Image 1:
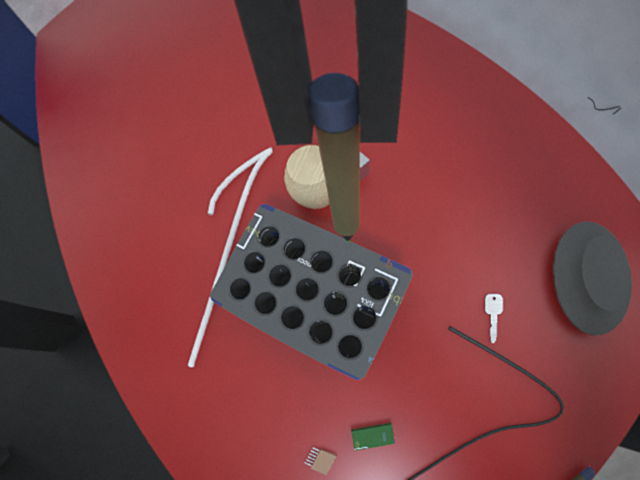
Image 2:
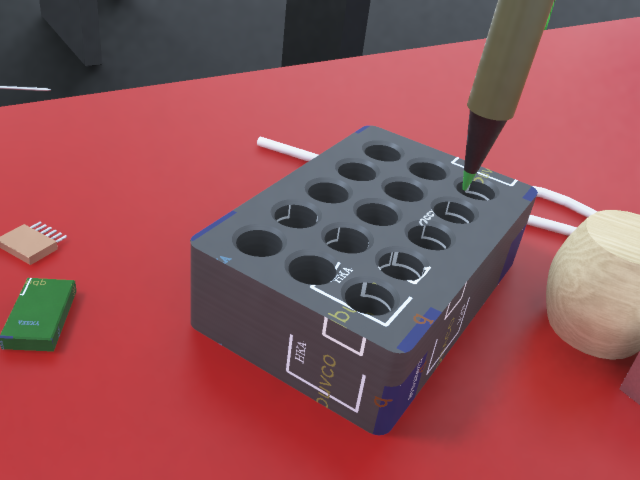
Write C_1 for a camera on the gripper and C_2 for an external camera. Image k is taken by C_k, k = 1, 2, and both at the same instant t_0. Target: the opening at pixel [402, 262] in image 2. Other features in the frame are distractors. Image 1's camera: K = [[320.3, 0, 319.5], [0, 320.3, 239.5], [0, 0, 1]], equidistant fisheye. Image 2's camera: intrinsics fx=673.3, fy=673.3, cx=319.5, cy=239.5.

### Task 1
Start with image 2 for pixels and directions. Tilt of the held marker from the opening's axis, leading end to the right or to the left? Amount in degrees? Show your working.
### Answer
Leading end at (464, 189)
50 mm back along its center line: (507, 57)
If it were straight, that would be at (501, 56)
The difference has a component of 6.2 px to the right
At about 3.2 px/mm, that's 6.2 / 3.2 = 1.9 mm
Its upper end leans asin(1.9 / 50) = 2° that way, so its leading end points to the left
Answer: 2° left
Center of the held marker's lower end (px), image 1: (348, 241)
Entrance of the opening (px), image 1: (349, 274)
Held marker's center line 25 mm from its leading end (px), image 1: (347, 228)
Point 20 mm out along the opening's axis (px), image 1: (349, 268)
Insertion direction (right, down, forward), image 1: [0.11, 0.30, 0.95]
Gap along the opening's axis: 37.2 mm
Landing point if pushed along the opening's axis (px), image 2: (442, 269)
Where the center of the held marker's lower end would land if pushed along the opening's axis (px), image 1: (349, 255)
